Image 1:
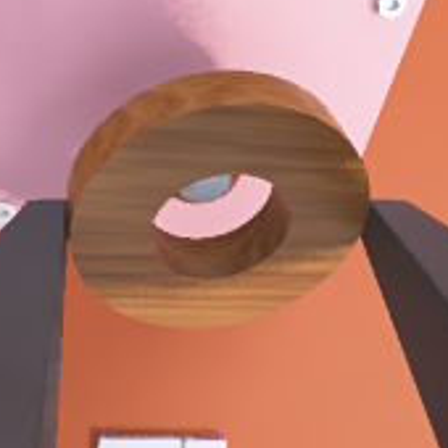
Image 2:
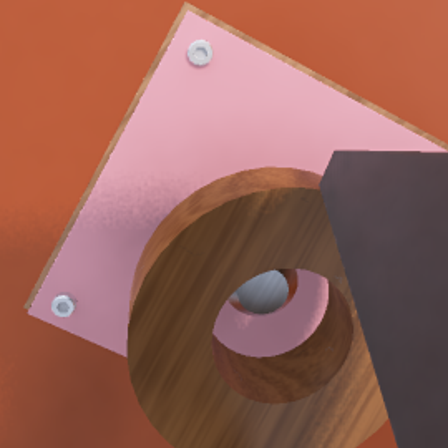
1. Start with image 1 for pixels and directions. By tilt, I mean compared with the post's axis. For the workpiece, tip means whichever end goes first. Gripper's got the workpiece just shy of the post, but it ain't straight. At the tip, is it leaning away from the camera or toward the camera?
Toward

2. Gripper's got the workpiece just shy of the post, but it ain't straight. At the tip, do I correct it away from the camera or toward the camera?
Away

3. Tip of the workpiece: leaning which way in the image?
Left

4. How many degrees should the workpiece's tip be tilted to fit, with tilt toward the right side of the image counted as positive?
3°
